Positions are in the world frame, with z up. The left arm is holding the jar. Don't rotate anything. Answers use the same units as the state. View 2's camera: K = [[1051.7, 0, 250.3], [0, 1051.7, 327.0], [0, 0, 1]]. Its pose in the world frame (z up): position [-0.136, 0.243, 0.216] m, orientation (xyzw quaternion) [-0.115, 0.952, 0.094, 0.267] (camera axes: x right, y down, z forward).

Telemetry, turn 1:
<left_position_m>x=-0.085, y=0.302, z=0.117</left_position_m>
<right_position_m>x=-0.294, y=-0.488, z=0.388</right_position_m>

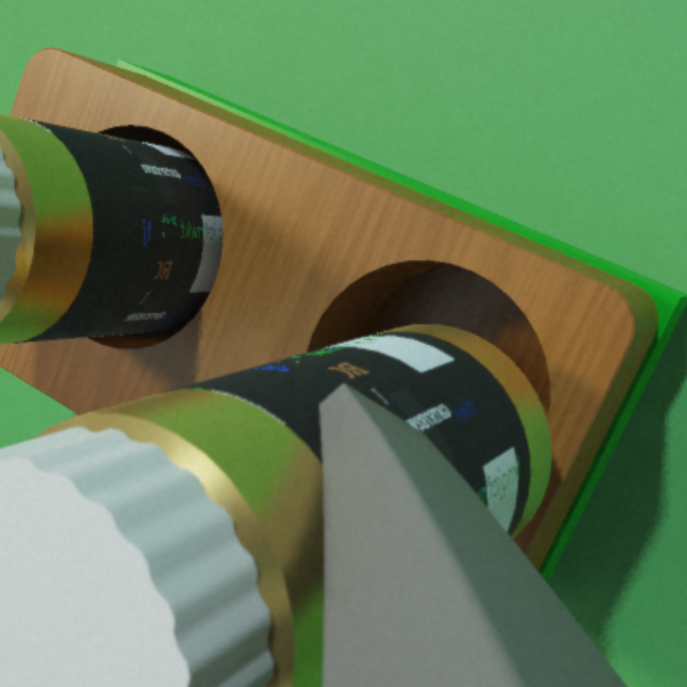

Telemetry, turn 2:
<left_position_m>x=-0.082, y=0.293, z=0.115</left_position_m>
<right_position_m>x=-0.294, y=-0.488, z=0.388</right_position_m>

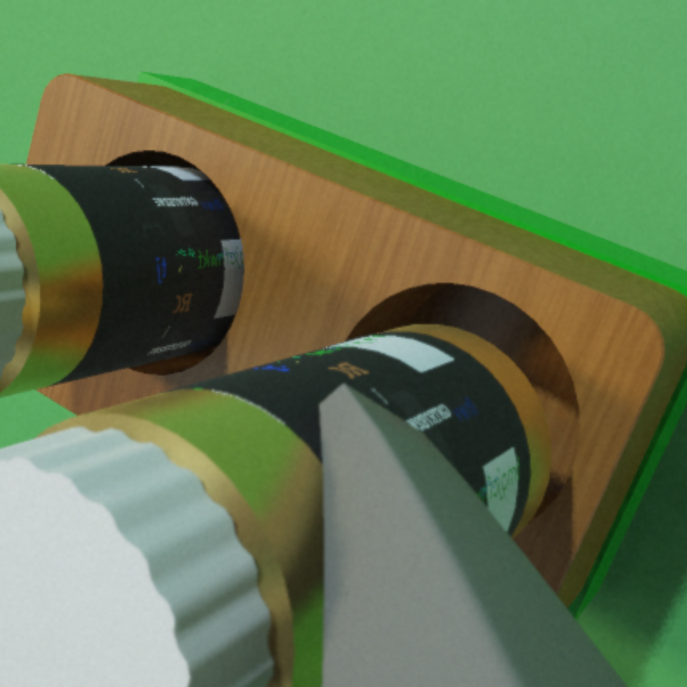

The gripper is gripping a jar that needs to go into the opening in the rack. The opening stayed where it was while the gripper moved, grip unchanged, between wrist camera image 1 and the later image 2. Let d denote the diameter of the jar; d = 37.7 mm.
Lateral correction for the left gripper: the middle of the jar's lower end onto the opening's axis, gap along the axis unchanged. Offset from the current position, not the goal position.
x=0.003, y=-0.002, z=0.000
